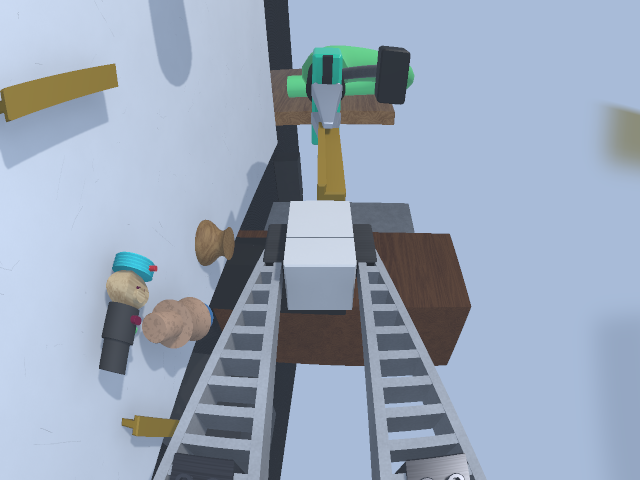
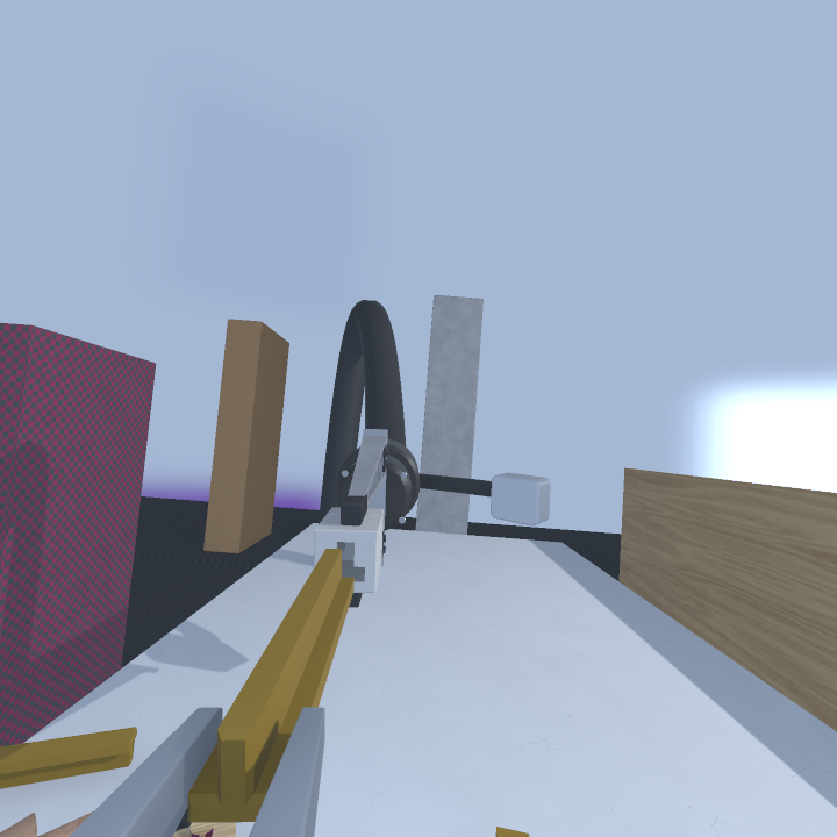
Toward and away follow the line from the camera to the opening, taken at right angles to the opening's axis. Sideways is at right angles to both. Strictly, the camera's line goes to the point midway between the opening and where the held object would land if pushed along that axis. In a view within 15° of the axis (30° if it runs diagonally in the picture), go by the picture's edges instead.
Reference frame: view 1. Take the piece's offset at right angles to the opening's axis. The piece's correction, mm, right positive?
-6.2 mm
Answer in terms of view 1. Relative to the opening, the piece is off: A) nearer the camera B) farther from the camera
B
